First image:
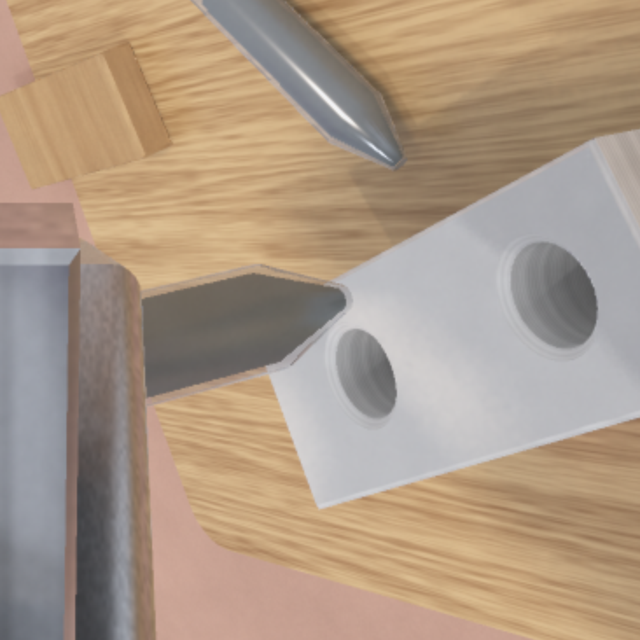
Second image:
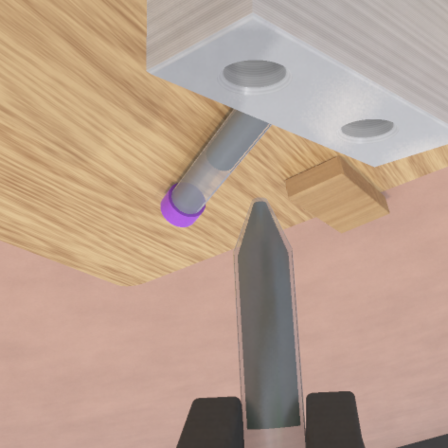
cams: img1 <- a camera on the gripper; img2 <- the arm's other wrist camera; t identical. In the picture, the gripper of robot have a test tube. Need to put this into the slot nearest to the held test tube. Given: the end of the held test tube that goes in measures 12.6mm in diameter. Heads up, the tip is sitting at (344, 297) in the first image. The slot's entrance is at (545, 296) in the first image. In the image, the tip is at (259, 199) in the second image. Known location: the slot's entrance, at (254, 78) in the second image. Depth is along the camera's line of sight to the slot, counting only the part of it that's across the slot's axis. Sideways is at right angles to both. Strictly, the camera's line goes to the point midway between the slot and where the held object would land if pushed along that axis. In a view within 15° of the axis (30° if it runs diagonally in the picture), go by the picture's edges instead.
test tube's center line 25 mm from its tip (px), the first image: (170, 341)
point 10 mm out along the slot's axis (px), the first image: (485, 312)
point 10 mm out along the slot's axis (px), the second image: (256, 123)
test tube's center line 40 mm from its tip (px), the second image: (271, 390)
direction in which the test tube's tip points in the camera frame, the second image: [-0.07, -0.97, 0.22]
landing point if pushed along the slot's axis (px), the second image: (256, 99)
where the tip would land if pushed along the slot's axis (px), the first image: (483, 263)
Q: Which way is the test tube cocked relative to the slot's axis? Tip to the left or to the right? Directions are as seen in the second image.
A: left
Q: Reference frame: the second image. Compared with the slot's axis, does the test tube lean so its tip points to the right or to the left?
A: left
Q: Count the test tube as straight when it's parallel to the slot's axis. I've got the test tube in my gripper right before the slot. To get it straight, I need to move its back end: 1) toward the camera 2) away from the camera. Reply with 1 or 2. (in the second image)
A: 1
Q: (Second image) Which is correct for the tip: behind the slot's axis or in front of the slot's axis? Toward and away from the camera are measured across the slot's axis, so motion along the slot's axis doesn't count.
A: behind
